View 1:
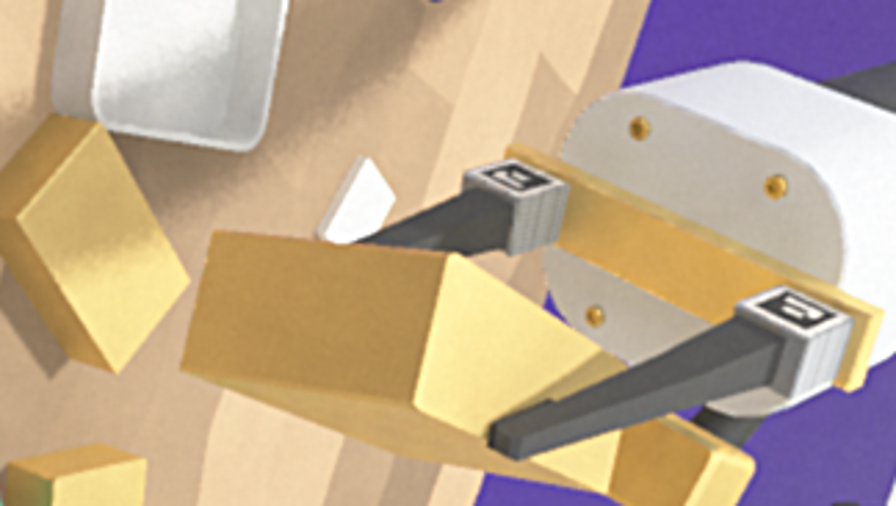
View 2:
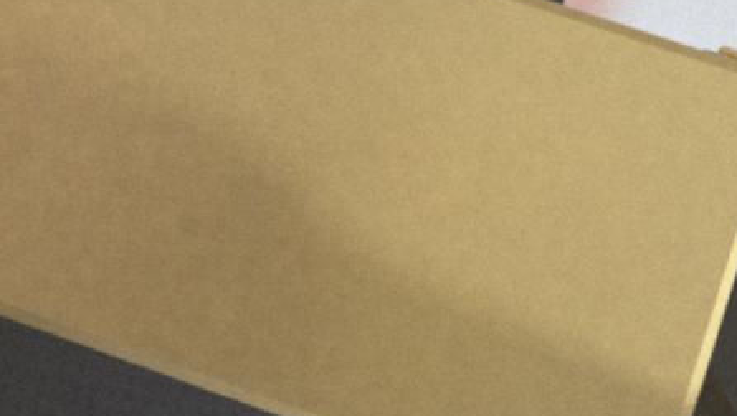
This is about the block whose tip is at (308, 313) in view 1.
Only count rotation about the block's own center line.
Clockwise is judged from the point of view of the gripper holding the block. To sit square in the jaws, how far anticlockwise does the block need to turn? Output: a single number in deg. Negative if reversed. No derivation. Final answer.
19
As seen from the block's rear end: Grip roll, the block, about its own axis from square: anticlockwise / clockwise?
clockwise
